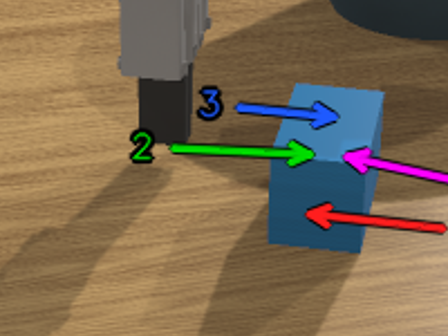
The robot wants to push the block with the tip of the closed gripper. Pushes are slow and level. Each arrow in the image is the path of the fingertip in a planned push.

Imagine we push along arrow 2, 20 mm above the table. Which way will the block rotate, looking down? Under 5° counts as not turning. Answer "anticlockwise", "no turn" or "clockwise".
no turn
